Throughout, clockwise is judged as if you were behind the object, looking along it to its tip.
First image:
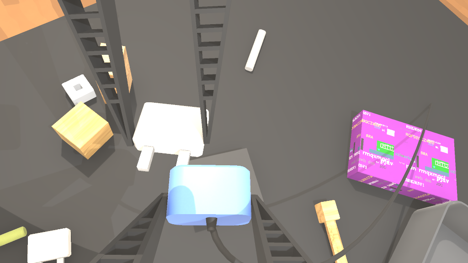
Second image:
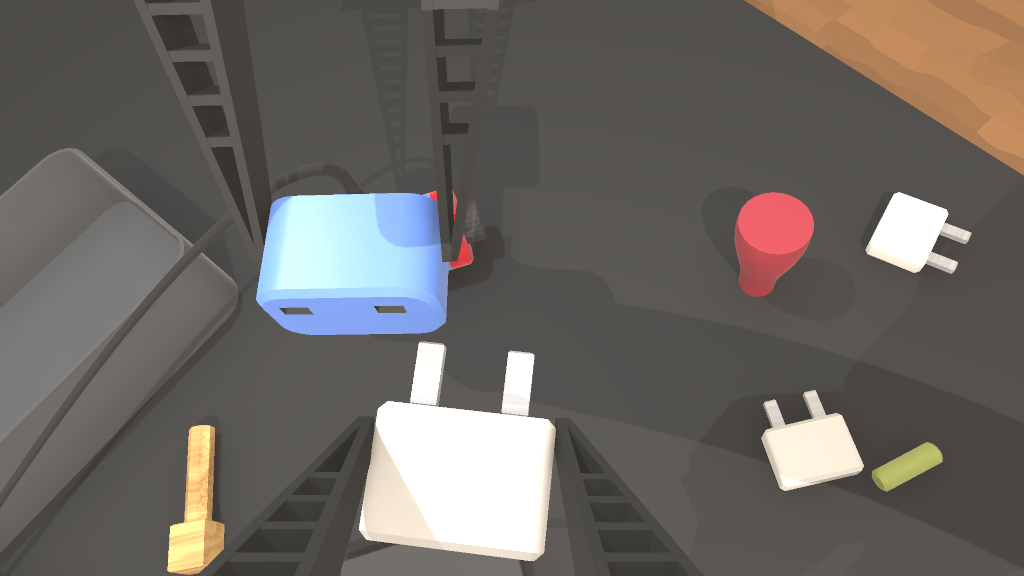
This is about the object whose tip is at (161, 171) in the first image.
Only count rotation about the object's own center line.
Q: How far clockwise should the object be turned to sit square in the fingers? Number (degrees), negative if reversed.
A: 5
